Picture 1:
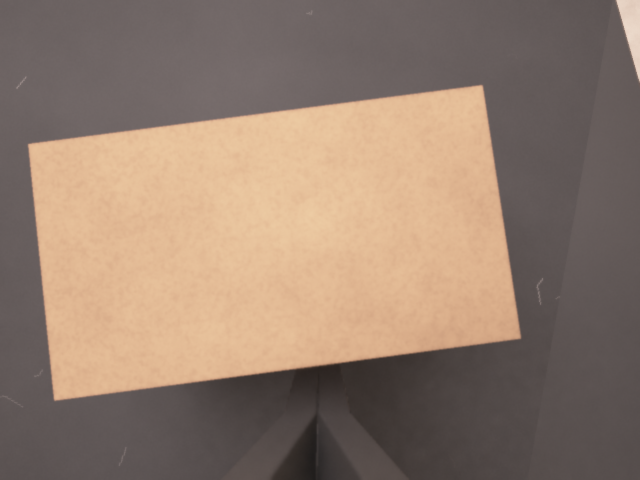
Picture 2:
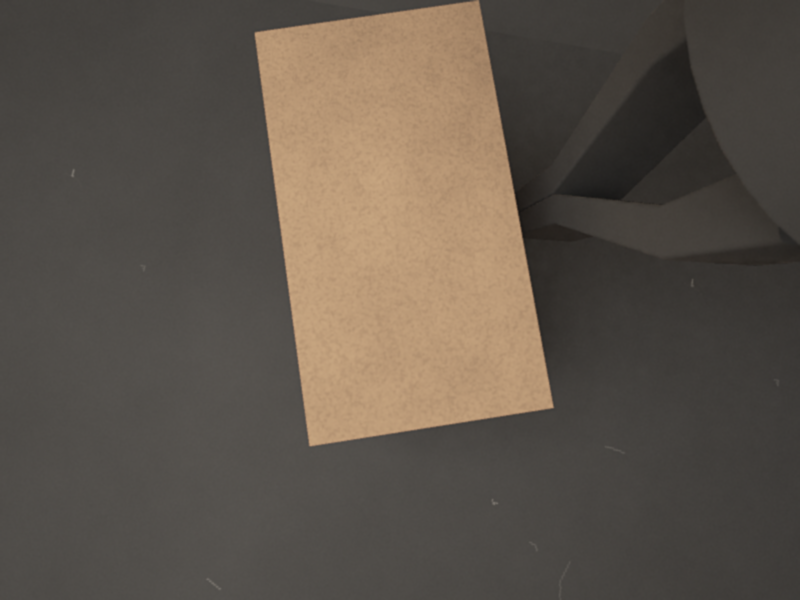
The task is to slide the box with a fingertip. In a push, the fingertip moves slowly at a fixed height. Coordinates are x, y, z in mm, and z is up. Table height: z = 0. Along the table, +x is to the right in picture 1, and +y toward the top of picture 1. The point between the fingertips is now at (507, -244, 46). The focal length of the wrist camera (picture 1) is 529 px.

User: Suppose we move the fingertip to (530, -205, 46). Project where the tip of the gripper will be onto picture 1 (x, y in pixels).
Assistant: (392, 266)

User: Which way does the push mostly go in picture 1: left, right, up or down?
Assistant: up

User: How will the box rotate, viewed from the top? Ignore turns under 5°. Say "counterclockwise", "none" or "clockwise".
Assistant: counterclockwise

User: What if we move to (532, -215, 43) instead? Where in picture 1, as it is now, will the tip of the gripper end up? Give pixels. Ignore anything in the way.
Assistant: (397, 299)
